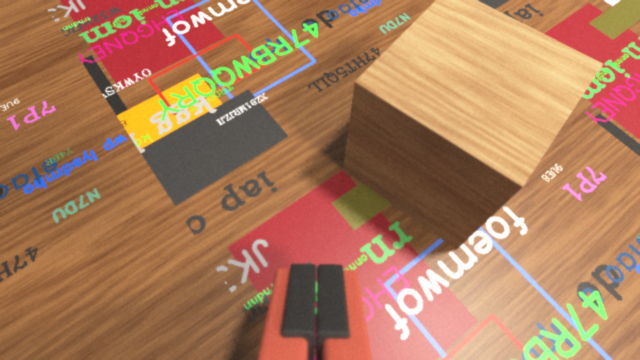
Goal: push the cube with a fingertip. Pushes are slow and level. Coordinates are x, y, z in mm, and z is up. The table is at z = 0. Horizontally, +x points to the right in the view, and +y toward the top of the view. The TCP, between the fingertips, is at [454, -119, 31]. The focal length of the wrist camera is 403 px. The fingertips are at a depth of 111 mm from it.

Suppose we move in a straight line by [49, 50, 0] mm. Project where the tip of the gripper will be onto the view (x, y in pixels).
[463, 138]

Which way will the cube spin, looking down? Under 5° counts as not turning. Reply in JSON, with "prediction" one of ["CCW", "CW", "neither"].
{"prediction": "CCW"}
